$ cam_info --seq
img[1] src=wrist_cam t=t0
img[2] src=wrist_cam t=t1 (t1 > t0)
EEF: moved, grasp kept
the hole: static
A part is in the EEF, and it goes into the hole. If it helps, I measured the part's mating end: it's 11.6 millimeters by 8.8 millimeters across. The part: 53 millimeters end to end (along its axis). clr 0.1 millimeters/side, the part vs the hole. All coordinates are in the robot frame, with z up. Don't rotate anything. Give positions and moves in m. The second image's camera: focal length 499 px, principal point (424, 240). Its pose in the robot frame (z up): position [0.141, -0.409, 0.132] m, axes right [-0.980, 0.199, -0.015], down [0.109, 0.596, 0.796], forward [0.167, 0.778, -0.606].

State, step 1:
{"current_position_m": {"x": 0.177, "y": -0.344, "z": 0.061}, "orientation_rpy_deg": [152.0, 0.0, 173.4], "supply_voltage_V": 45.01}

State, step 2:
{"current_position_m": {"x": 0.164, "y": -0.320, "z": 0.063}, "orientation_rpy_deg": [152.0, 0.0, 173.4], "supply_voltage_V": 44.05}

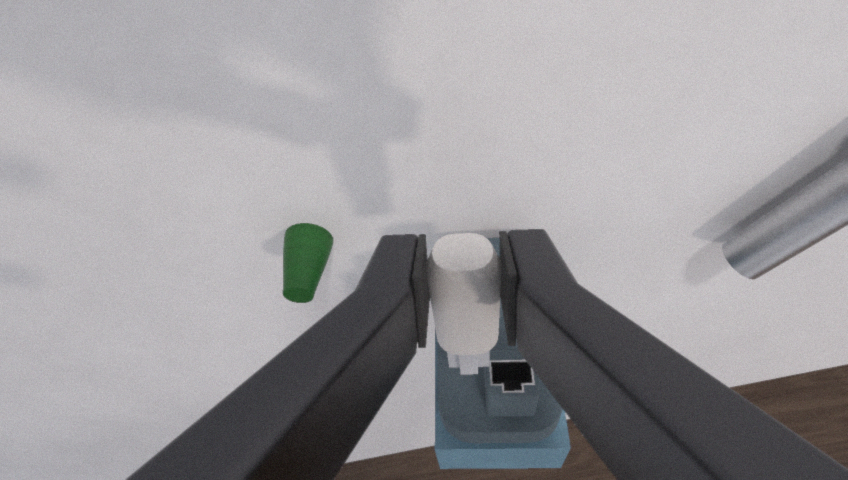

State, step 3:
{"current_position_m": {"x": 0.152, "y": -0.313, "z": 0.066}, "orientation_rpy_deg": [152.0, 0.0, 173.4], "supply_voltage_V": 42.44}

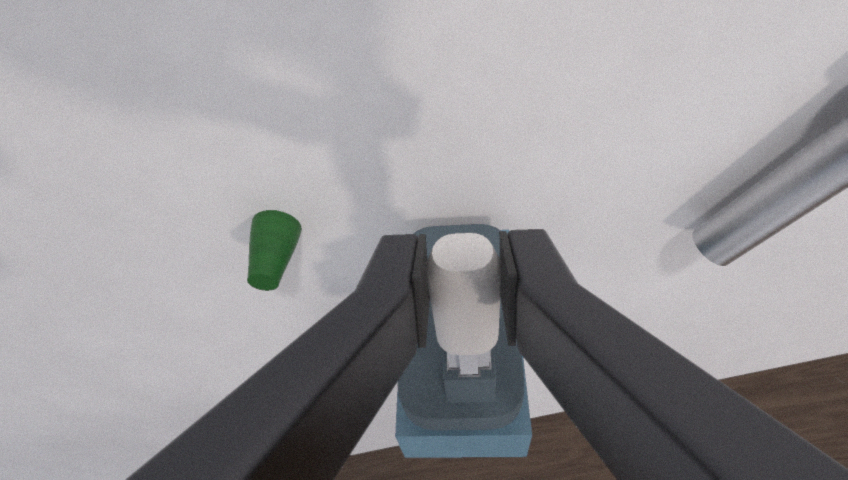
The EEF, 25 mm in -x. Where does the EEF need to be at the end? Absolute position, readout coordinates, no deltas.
{"x": 0.127, "y": -0.313, "z": 0.066}
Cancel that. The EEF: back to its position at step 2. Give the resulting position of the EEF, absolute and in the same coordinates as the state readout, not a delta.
{"x": 0.164, "y": -0.320, "z": 0.063}
